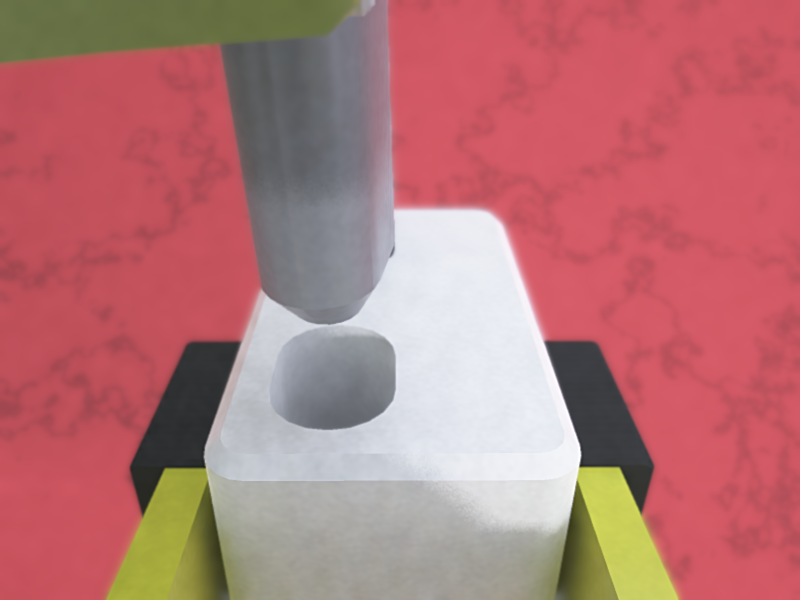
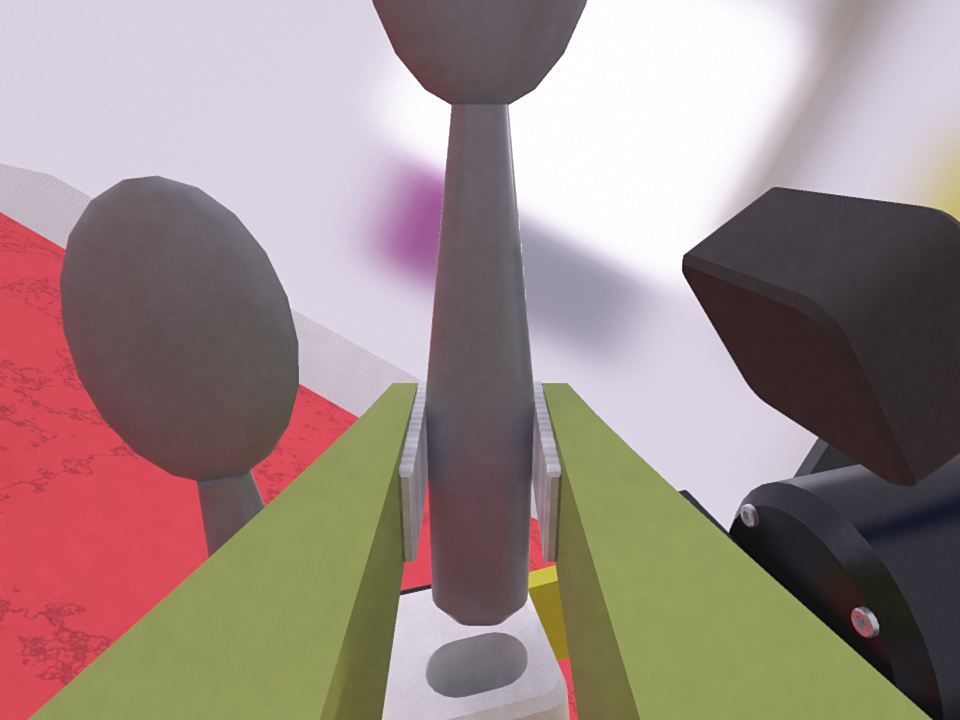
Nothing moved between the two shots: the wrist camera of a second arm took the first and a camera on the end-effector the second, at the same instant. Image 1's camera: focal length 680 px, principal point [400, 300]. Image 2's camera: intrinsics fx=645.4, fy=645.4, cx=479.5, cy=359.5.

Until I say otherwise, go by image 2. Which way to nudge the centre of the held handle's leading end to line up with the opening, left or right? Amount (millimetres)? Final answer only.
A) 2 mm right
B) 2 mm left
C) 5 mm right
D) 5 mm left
B

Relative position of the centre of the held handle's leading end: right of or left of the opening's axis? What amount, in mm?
2 mm right

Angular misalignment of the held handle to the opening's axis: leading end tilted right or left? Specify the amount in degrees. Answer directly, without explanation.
6° left

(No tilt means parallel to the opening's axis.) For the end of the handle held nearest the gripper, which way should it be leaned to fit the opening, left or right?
left

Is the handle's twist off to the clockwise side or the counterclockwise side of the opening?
clockwise

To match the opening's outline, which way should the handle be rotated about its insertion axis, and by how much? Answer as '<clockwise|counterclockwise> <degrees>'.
counterclockwise 12

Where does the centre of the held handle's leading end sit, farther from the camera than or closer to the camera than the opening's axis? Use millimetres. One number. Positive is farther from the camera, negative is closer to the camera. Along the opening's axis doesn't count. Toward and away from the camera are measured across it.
1

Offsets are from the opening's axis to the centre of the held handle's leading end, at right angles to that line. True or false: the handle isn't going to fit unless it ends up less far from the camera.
True

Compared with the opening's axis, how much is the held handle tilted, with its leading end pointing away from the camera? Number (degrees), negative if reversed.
1

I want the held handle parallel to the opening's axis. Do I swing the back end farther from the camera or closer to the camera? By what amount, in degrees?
1° farther

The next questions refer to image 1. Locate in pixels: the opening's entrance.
[334, 371]

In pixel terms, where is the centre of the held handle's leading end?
[333, 293]

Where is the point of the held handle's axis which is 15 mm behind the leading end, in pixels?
[318, 139]

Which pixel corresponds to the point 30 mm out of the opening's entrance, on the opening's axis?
[318, 68]

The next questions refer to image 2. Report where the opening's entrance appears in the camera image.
[476, 663]

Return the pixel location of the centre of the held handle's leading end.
[480, 612]

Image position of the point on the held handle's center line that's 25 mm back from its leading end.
[480, 484]

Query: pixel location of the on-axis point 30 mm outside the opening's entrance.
[456, 516]

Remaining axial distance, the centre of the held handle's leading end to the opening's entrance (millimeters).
10 mm

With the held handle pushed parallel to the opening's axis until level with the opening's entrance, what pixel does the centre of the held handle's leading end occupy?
[486, 658]

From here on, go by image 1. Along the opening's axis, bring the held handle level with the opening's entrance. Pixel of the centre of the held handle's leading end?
[338, 382]

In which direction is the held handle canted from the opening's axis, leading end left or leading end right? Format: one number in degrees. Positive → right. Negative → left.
2

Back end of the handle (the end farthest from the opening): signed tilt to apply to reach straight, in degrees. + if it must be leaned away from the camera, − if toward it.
6°

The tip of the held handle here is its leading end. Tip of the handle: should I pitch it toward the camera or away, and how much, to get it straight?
Toward, 6°
